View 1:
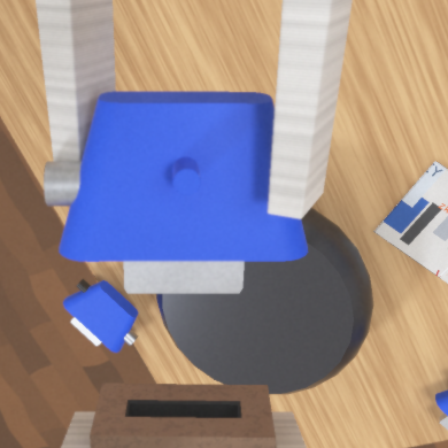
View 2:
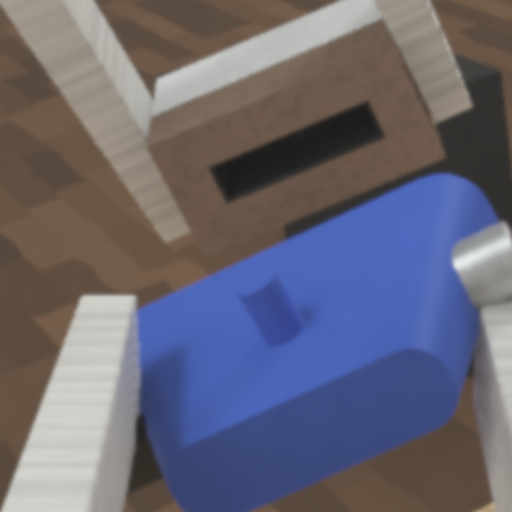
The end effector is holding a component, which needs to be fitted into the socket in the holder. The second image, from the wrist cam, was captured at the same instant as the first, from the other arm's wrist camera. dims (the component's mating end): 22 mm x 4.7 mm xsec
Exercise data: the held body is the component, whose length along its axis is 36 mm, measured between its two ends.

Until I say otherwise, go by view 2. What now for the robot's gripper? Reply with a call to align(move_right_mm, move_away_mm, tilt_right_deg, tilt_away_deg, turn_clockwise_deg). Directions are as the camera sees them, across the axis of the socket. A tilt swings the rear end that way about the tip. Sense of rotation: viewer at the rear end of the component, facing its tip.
align(-0.4, -1.1, 2, 2, 3)
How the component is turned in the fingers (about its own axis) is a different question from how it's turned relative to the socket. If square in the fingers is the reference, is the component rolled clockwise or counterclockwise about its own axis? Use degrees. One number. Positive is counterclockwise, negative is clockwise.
26.2
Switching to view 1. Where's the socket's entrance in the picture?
(183, 408)
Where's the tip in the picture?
(183, 287)
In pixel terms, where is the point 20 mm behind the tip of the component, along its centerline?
(184, 187)
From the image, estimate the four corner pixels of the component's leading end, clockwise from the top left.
(128, 282), (237, 282), (239, 293), (127, 293)
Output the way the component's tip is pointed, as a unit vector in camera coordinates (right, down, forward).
[-0.01, 0.89, 0.45]
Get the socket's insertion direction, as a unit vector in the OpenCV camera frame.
[0.00, 0.91, 0.41]
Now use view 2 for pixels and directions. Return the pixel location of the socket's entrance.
(296, 152)
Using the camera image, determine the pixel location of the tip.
(307, 258)
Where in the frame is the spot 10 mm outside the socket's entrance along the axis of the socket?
(299, 186)
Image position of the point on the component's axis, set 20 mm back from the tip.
(309, 348)
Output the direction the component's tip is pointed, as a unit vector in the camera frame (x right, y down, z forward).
[-0.01, -0.27, 0.96]
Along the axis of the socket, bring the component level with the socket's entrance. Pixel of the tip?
(300, 159)
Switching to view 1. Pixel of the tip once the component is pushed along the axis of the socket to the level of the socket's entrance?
(183, 405)
